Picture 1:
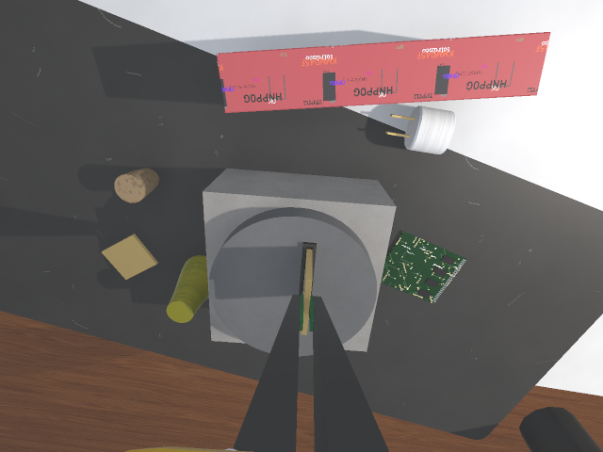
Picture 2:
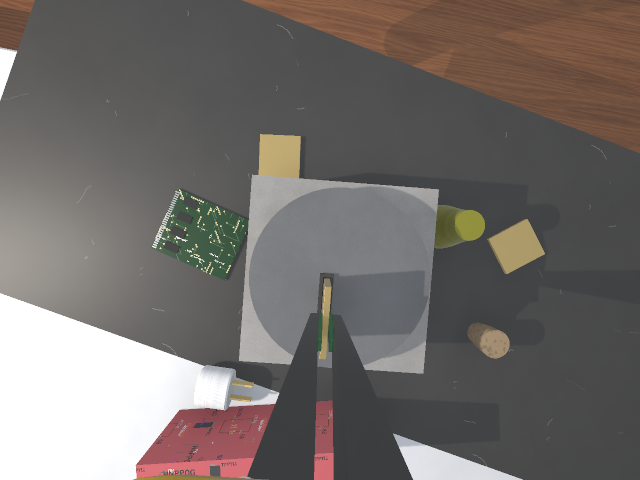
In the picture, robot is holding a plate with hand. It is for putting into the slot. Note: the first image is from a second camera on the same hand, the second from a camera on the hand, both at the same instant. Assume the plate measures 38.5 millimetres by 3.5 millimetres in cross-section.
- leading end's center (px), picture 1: (307, 274)
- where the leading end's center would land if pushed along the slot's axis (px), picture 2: (324, 308)
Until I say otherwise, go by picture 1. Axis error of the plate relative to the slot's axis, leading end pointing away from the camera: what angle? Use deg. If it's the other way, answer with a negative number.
-1
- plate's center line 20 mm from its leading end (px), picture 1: (306, 292)
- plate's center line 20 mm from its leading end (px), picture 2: (325, 316)
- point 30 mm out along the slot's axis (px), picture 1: (306, 301)
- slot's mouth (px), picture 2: (324, 308)
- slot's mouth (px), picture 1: (307, 273)
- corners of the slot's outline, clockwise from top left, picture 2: (323, 277), (330, 277), (325, 339), (318, 338)
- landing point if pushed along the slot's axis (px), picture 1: (307, 273)
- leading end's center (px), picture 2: (324, 308)
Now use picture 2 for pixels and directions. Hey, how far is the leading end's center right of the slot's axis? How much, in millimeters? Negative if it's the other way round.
0.0
